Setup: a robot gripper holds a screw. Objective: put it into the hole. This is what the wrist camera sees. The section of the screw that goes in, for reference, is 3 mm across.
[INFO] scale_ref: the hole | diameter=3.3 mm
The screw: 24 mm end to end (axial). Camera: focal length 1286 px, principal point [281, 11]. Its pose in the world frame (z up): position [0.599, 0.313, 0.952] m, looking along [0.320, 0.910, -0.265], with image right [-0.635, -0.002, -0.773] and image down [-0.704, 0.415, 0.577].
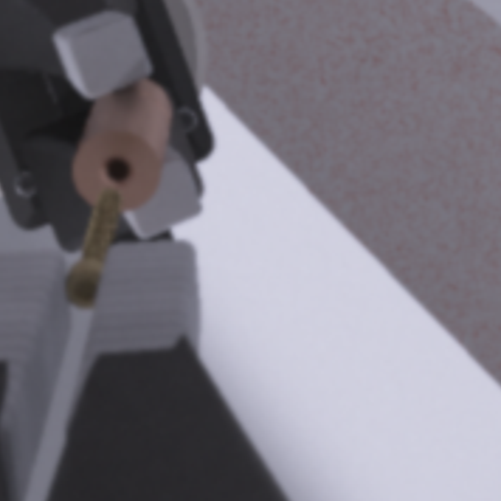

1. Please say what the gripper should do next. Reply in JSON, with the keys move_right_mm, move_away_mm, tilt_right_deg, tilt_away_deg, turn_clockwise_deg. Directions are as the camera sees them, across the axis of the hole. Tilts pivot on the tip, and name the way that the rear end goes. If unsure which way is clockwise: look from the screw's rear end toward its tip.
{"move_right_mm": 0.0, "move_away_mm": 0.0, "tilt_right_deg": 0, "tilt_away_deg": 0, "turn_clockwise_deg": 0}

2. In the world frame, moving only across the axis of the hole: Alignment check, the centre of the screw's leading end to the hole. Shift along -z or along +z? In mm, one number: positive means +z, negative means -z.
0.0

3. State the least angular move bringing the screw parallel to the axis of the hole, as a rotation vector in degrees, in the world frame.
[0, 0, 0]

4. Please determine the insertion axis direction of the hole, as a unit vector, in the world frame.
[0.50, 0.78, -0.37]

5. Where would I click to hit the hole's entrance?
[117, 171]

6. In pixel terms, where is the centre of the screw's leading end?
[110, 198]

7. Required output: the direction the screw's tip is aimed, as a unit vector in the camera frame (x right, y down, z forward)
[-0.03, -0.24, 0.97]

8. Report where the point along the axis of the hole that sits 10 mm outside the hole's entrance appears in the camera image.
[109, 202]

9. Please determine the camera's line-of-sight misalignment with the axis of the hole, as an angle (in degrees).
22

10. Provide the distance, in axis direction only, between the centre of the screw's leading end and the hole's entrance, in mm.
8.8

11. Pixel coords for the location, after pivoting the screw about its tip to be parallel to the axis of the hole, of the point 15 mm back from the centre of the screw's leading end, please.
[96, 251]

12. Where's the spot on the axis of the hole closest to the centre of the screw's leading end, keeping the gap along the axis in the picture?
[110, 198]

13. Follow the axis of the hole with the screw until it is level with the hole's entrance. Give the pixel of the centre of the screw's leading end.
[117, 171]
